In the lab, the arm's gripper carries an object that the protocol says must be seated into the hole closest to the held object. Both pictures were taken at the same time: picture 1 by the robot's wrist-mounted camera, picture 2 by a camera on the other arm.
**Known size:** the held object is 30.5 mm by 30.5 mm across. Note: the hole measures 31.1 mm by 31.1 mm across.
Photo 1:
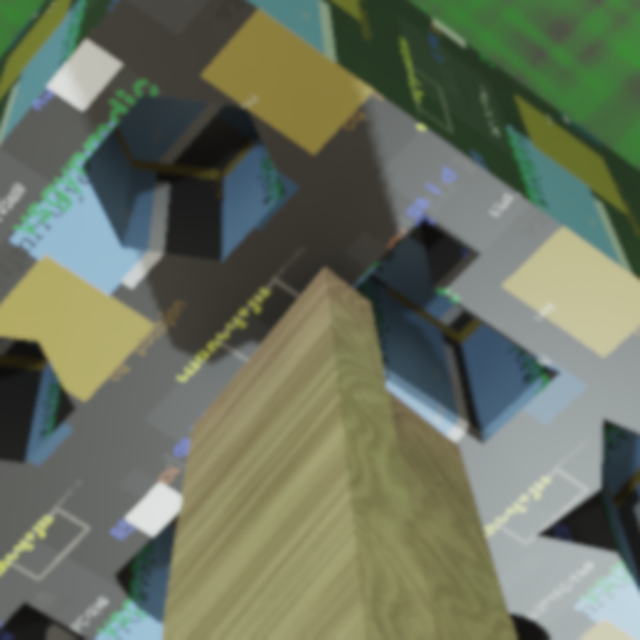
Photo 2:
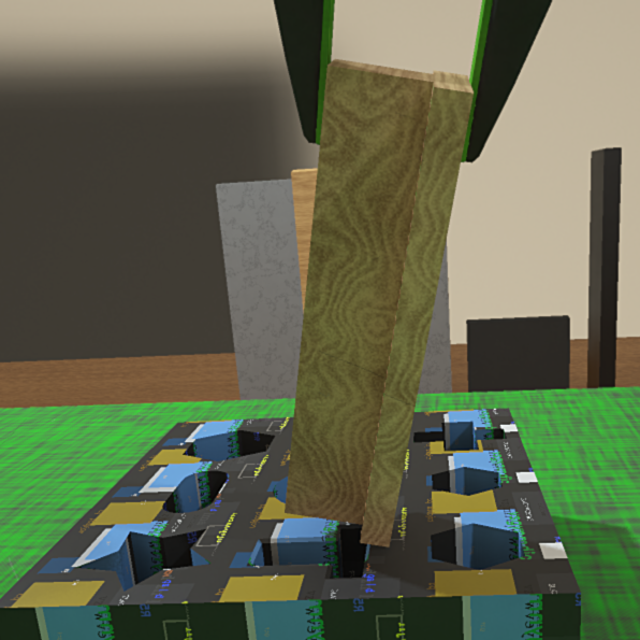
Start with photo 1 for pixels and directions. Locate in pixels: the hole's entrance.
[436, 351]
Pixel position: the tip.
[342, 415]
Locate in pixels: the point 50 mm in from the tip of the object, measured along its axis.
[362, 599]
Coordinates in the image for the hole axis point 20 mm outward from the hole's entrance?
[454, 446]
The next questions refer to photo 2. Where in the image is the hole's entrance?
[310, 550]
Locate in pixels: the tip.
[340, 505]
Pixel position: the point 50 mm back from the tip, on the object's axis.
[361, 352]
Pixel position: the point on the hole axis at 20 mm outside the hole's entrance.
[304, 483]
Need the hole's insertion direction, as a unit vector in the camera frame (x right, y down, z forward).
[0.06, 0.96, 0.28]
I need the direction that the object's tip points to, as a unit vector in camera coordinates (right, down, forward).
[-0.13, 0.86, 0.50]
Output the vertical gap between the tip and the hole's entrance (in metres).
0.0076 m
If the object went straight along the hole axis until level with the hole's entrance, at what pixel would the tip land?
[342, 529]
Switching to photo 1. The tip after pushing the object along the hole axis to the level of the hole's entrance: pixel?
[338, 380]
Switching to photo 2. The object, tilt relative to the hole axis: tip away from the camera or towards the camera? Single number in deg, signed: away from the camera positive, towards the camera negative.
15
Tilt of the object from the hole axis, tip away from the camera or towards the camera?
Away
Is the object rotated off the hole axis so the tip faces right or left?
Left
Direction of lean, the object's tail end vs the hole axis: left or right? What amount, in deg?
Right, 10°
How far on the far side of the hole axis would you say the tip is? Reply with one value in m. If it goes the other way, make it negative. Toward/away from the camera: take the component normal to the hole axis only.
0.0116
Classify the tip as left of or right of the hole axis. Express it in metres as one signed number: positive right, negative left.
0.0094
